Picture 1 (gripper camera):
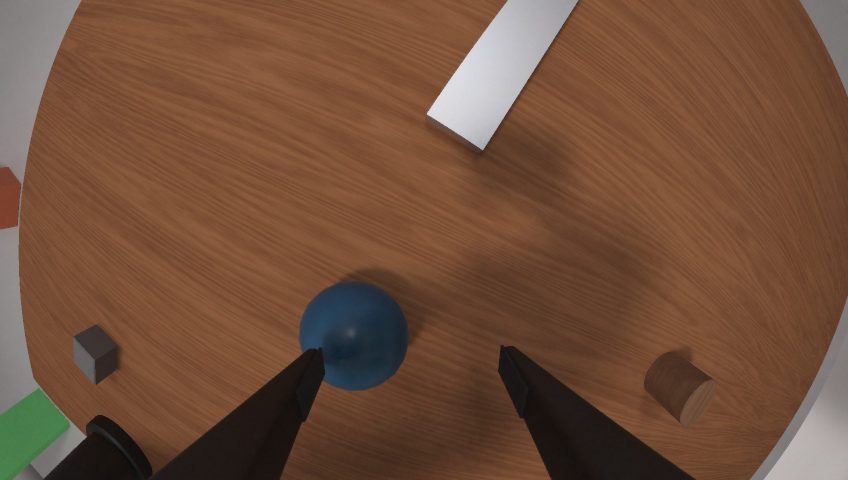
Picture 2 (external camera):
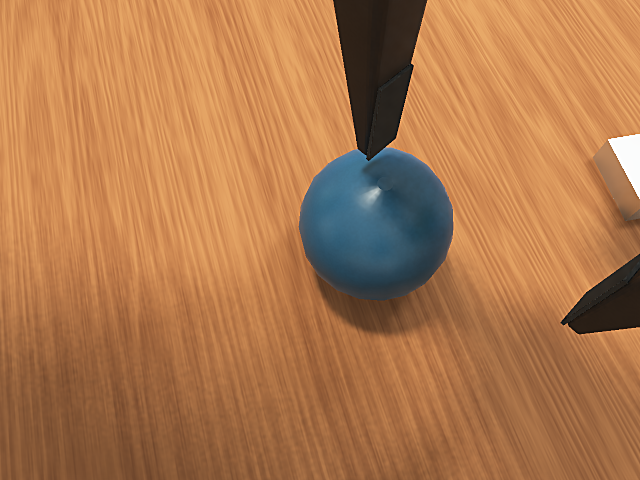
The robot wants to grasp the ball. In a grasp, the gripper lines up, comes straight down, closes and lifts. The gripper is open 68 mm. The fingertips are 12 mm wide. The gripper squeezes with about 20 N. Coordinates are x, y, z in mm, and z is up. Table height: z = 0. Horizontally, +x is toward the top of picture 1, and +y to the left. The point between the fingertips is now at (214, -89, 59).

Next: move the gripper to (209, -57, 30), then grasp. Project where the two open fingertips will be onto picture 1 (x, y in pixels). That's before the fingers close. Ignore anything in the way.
(275, 336) and (414, 340)

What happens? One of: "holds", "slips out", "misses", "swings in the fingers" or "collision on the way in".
holds

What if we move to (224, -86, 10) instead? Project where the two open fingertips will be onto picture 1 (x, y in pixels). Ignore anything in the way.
(338, 296) and (469, 295)

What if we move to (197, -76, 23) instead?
(318, 352) and (453, 353)

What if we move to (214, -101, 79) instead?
(344, 391) and (545, 382)

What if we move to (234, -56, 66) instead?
(229, 316) and (411, 323)

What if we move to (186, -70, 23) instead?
(311, 370) and (440, 372)

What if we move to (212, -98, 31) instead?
(355, 334) and (501, 330)
